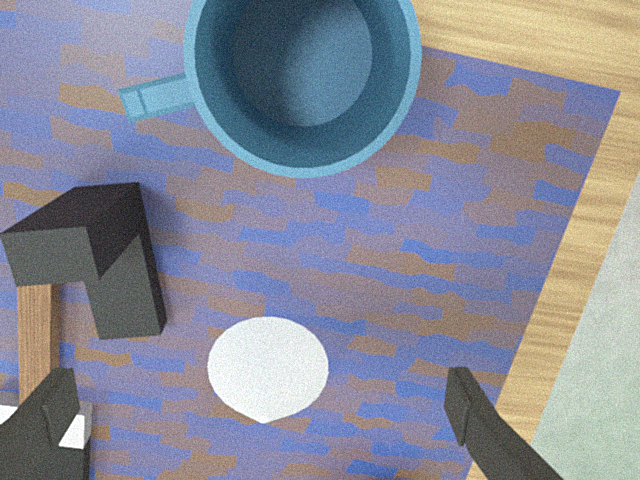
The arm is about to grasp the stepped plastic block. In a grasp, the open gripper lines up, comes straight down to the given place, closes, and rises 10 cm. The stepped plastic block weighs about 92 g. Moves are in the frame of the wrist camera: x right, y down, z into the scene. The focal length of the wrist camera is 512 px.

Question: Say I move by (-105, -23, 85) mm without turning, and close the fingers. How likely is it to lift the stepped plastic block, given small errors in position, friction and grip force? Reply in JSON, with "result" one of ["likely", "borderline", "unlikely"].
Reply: {"result": "unlikely"}
